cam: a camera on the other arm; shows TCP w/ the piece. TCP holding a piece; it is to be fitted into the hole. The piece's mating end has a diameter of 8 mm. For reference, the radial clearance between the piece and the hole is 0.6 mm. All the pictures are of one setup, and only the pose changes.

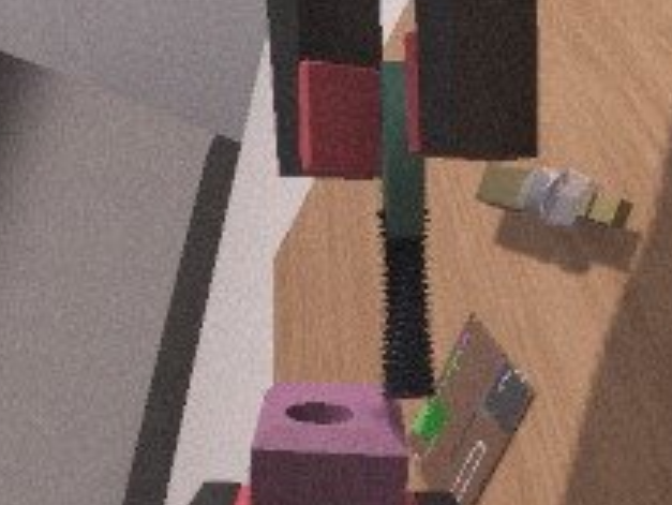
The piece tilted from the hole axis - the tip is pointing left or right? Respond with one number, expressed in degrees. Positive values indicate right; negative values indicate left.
5
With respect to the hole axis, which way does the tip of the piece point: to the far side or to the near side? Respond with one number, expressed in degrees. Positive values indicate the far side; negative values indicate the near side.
-10
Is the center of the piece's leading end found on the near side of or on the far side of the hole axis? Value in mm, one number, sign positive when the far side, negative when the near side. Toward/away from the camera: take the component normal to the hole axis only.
7.0
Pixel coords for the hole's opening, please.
(319, 412)
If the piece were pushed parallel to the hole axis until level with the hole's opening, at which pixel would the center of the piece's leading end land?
(408, 401)
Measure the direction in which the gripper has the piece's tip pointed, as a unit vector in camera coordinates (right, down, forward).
[0.03, 1.00, -0.05]

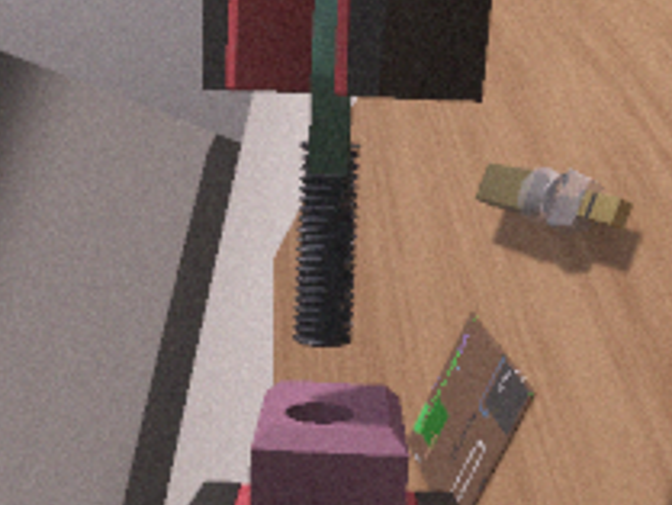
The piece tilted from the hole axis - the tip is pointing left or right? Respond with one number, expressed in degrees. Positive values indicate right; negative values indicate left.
0
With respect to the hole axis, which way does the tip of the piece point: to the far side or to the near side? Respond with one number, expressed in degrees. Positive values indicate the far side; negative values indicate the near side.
0
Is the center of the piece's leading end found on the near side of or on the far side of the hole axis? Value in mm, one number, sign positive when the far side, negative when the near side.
0.0
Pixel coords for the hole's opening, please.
(319, 412)
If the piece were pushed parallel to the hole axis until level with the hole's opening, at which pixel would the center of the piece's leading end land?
(319, 412)
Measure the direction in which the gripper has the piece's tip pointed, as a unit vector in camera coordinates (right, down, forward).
[-0.04, 0.99, 0.14]

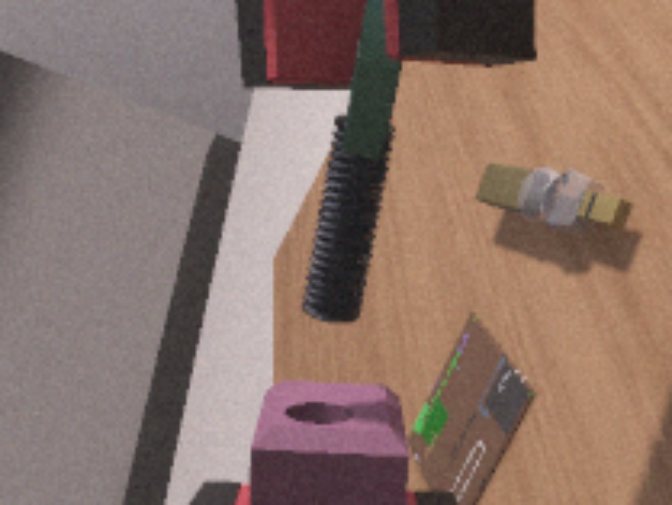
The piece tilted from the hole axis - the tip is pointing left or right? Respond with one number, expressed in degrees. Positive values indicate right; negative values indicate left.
-8
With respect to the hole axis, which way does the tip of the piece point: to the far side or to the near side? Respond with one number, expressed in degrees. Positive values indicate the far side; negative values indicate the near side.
9
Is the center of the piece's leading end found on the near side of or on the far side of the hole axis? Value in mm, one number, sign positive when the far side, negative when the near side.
1.8
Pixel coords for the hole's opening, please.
(319, 412)
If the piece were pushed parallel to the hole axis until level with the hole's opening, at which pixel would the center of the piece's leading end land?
(326, 409)
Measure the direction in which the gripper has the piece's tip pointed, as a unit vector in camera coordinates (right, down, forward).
[-0.16, 0.94, 0.28]

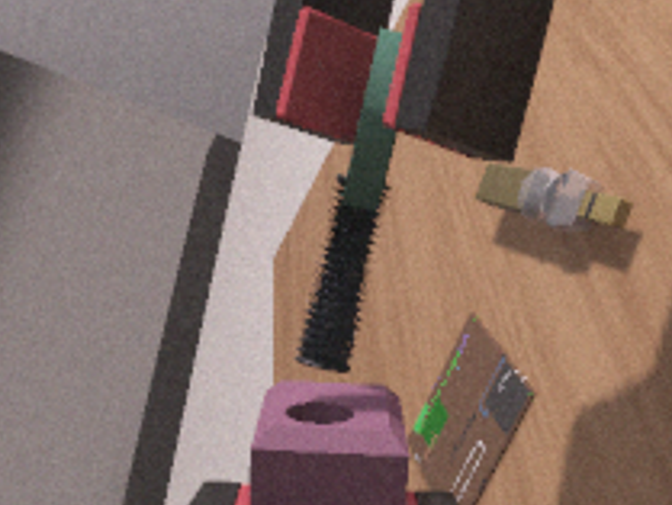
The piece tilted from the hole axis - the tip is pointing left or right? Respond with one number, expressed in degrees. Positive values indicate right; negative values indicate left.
-10
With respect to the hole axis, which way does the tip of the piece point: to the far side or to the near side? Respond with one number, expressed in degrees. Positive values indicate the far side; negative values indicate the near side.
-9
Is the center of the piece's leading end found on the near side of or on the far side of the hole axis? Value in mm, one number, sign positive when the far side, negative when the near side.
4.4
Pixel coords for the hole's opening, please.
(319, 412)
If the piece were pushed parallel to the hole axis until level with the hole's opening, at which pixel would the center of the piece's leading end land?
(320, 402)
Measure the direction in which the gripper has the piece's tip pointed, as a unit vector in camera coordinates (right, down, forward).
[-0.22, 0.97, -0.01]

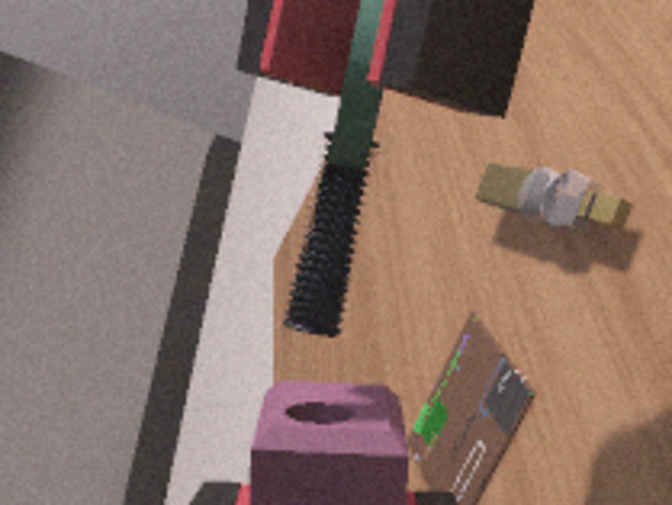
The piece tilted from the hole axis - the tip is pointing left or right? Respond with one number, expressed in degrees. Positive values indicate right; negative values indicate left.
-10
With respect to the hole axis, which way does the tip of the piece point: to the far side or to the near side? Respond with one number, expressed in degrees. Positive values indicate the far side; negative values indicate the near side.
-5
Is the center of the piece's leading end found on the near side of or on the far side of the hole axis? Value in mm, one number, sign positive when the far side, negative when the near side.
1.2
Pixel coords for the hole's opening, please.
(319, 412)
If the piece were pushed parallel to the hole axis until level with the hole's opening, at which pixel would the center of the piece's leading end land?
(307, 409)
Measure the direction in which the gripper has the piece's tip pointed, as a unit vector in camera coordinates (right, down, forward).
[-0.21, 0.98, 0.05]

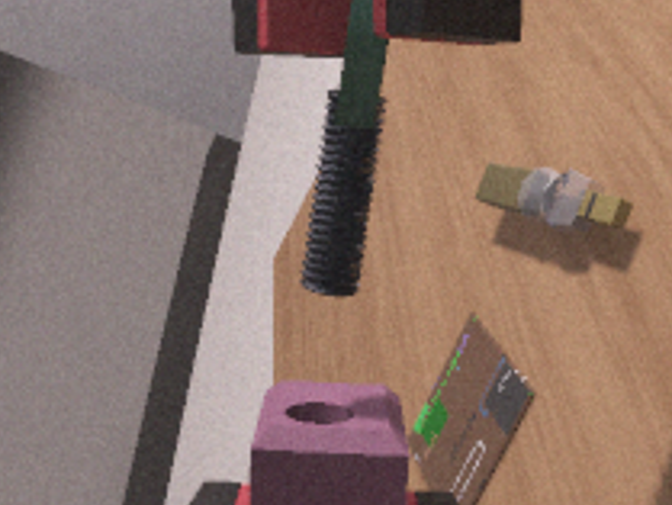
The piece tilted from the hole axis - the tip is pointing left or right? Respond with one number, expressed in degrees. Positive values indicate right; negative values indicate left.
-6
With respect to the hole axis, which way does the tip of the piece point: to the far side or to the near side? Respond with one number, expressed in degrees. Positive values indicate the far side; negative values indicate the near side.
6
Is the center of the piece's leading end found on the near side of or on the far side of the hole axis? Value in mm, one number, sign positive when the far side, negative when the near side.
2.8
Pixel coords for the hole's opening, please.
(319, 412)
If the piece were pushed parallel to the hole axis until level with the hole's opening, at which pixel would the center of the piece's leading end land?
(323, 406)
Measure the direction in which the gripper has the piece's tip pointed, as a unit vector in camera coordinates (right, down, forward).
[-0.14, 0.96, 0.24]
